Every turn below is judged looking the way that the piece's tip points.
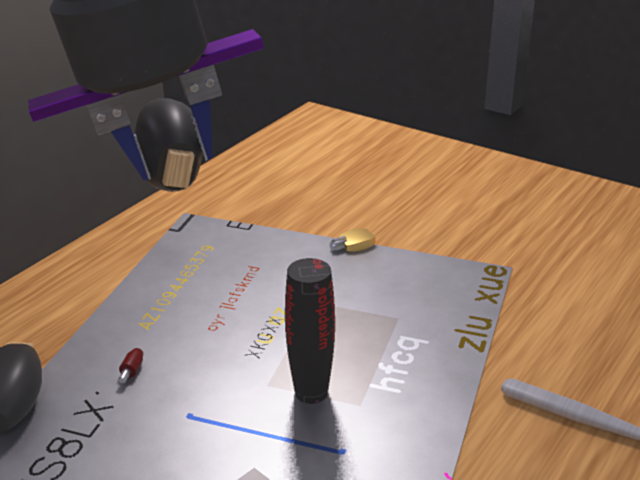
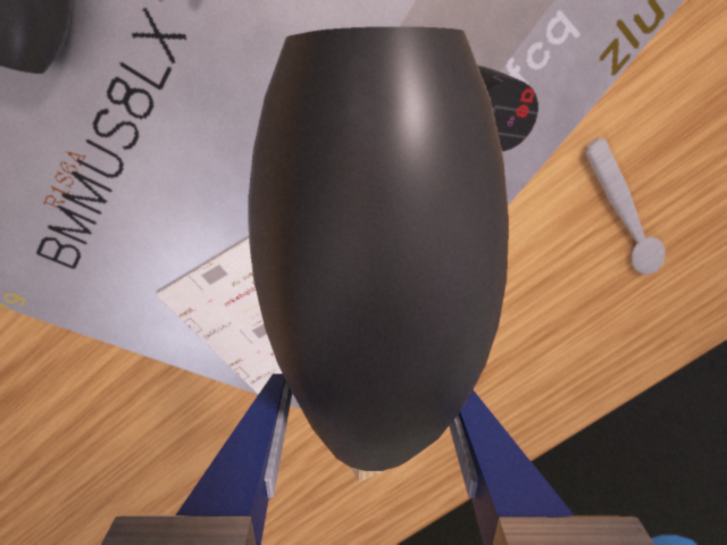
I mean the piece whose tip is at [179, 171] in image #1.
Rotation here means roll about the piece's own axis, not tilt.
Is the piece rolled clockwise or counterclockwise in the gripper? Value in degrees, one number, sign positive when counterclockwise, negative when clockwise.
27
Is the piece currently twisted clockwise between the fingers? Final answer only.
No
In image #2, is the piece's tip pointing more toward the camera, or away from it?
Away
